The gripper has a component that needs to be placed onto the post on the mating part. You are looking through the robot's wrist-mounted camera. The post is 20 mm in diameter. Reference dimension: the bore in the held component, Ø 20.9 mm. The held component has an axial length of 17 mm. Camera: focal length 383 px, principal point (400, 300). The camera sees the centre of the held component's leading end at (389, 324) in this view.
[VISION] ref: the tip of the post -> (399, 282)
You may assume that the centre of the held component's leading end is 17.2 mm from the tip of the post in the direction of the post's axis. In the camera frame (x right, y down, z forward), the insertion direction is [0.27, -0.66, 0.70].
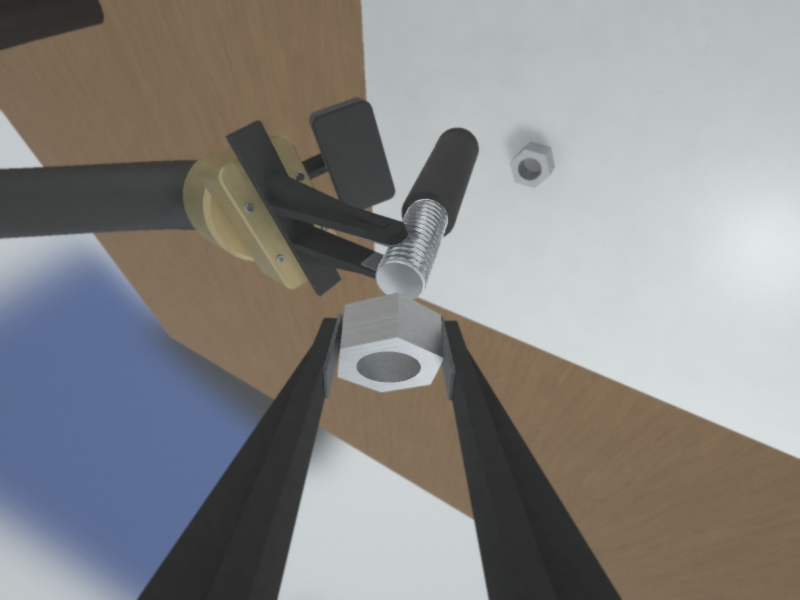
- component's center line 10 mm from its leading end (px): (389, 349)
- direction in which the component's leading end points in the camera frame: [0.00, -0.78, 0.62]
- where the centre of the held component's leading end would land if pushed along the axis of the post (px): (402, 292)

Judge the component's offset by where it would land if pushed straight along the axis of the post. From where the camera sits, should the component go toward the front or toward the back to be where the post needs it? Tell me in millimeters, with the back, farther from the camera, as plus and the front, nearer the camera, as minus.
-4 mm

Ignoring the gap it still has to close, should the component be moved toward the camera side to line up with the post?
Yes

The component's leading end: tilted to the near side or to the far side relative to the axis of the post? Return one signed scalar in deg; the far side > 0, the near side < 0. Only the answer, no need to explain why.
-4

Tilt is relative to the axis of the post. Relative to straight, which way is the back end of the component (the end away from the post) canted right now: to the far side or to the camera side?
Far side
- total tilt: 18 deg
